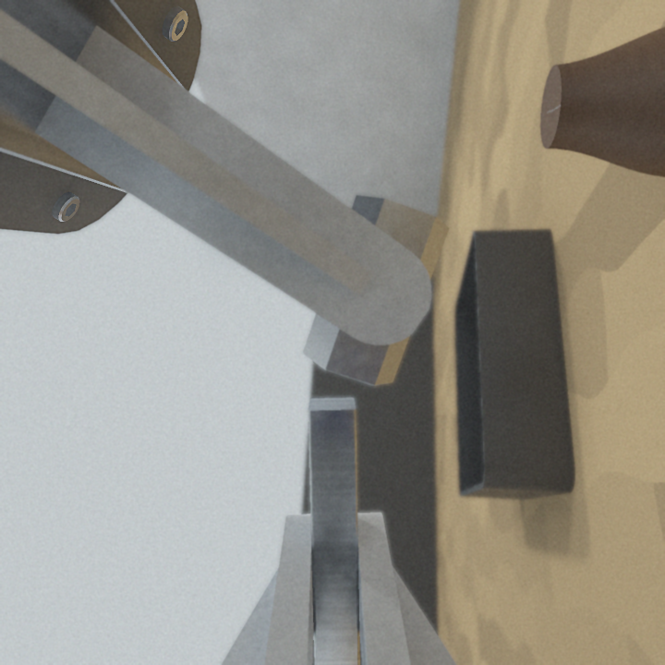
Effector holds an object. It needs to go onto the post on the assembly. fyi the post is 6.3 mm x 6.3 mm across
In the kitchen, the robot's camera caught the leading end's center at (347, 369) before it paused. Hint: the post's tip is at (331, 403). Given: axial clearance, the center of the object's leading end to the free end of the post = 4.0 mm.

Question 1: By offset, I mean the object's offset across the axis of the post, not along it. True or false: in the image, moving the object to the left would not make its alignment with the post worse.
True

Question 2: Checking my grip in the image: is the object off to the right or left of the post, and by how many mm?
Right, 2.2 mm

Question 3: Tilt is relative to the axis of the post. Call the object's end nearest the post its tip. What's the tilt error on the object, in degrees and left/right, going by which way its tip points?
20° left

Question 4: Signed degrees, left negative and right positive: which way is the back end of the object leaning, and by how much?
+20°

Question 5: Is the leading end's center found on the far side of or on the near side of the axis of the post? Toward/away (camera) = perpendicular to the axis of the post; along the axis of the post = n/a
Far side

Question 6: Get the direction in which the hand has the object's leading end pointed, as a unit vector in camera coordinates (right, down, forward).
[-0.33, 0.94, 0.13]

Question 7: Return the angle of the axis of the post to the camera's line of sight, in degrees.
75°

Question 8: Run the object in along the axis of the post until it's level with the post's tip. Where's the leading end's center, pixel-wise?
(347, 397)
